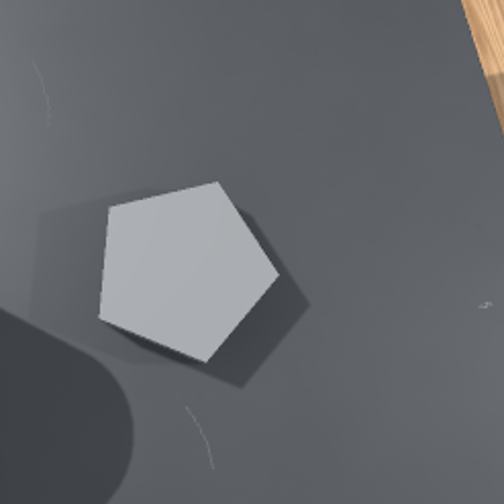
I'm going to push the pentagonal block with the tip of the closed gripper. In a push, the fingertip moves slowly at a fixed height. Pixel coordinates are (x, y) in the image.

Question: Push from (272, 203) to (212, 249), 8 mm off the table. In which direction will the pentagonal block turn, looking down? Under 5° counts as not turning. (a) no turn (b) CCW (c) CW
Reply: a
